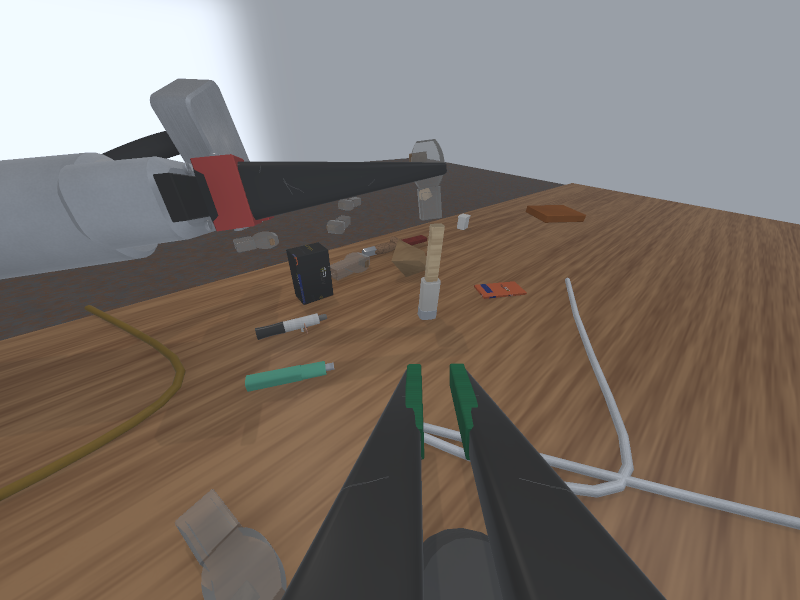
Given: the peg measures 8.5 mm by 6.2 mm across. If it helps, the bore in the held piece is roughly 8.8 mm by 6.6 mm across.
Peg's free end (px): (437, 225)
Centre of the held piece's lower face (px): (430, 218)
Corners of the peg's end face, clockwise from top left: (429, 223), (441, 223), (445, 226), (432, 227)
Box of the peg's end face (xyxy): [429, 223, 445, 227]
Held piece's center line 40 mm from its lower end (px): (425, 146)
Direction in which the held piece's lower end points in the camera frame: [0.12, 0.92, 0.38]
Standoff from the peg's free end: 3.7 mm
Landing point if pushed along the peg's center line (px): (430, 224)
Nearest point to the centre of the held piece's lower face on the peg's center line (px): (438, 219)
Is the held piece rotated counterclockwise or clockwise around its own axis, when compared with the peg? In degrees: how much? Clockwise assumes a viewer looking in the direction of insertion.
Clockwise, 11°
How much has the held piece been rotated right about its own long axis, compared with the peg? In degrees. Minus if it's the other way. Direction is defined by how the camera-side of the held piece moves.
-11
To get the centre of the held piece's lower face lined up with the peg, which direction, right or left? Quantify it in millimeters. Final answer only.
Right, 4.6 mm
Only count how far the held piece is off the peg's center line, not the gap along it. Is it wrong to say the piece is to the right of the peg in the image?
Yes
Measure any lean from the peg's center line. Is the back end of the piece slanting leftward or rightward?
It slants leftward.
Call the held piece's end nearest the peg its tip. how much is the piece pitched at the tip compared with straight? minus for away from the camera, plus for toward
+11°
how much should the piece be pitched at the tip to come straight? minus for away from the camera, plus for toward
-11°
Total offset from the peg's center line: 4.7 mm
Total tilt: 15°
